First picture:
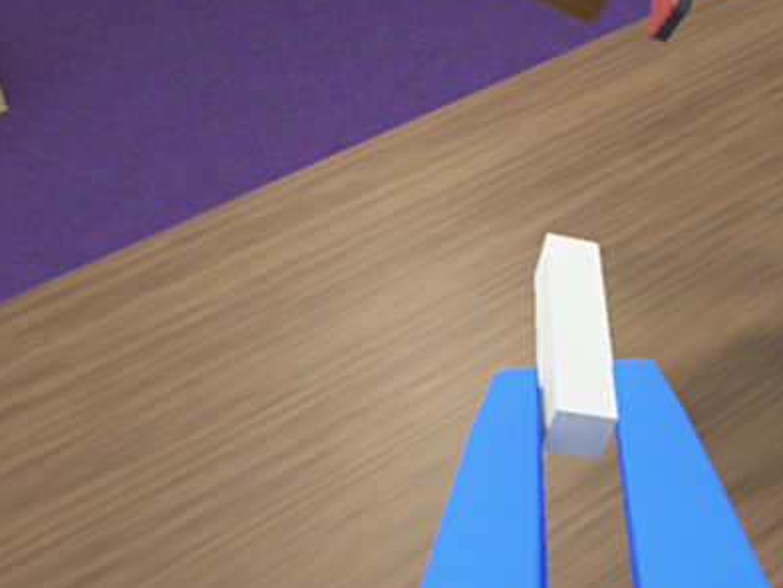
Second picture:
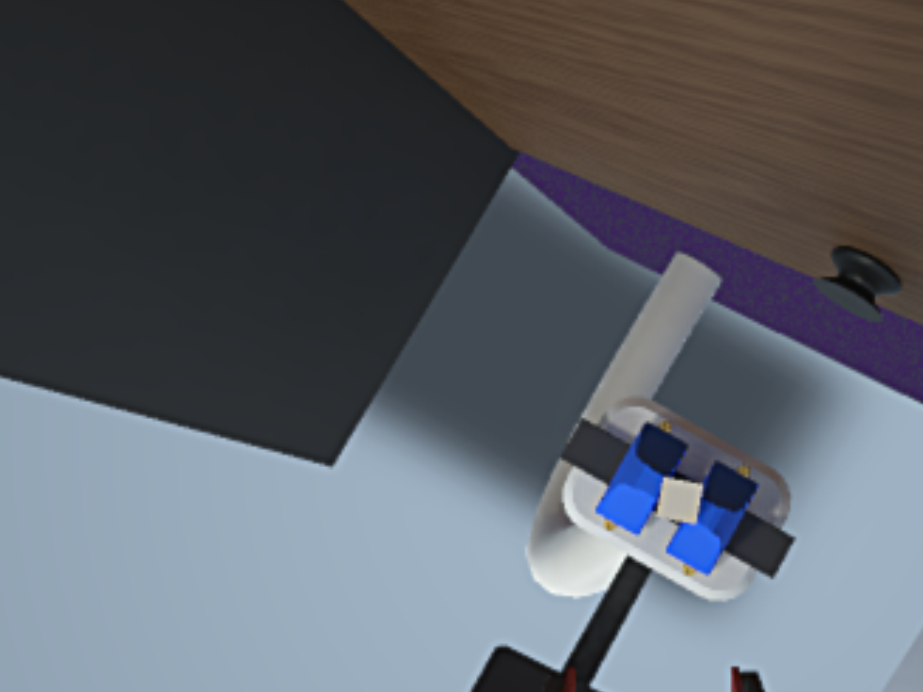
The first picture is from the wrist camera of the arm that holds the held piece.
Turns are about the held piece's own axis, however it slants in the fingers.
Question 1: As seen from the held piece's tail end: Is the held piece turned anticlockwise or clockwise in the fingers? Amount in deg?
19 deg clockwise
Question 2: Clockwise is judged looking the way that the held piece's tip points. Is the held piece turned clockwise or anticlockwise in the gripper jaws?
Clockwise
